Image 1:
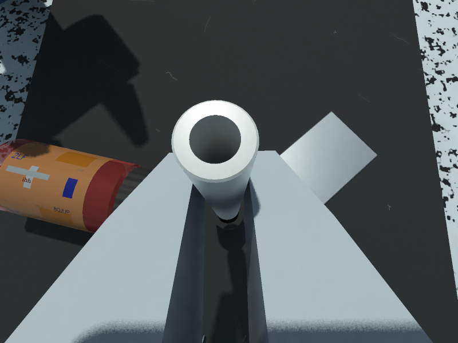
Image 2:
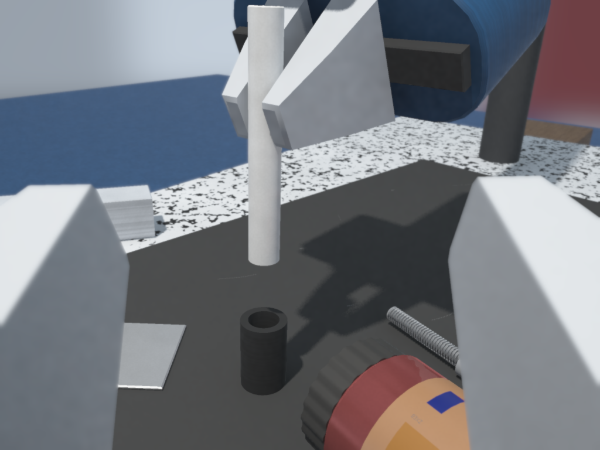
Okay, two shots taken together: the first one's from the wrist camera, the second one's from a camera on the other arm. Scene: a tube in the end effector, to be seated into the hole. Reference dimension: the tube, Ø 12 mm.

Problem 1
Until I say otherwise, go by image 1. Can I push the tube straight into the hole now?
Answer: Yes. It's lined up and straight, so slide it straight in.
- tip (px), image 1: (226, 207)
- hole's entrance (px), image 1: (227, 212)
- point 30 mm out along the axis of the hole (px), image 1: (226, 206)
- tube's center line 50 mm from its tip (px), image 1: (223, 189)
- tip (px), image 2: (263, 258)
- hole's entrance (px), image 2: (263, 319)
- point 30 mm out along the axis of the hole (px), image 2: (264, 252)
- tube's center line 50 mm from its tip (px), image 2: (265, 131)
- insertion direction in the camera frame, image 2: [-0.03, 0.92, 0.38]
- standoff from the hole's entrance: 27.5 mm
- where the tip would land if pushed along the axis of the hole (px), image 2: (263, 319)
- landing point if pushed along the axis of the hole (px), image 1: (227, 211)
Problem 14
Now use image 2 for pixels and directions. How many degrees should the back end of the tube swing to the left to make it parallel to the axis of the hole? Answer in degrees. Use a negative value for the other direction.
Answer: 0
